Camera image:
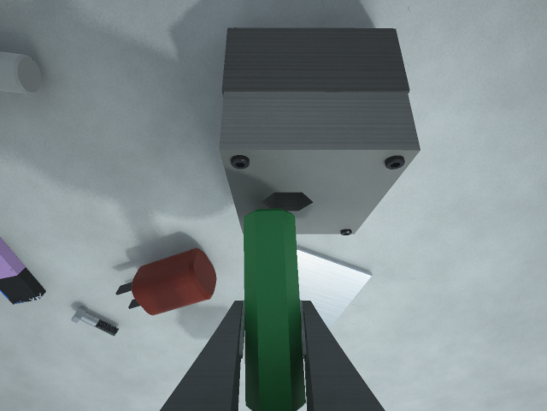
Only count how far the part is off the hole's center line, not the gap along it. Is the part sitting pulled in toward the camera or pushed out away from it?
Pushed out away from the camera, 2 mm.

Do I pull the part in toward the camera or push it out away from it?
Pull it in toward the camera, 2 mm.

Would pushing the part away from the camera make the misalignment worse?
Yes

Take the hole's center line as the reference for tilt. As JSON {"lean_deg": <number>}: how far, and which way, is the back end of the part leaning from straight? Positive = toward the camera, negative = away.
{"lean_deg": -7}

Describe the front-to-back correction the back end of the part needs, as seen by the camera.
Leaning toward the camera

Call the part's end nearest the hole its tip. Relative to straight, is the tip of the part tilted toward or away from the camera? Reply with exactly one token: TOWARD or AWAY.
TOWARD

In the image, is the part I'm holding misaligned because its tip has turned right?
No

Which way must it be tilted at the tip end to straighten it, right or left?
right

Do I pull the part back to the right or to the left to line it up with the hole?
right

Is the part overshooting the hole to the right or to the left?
left
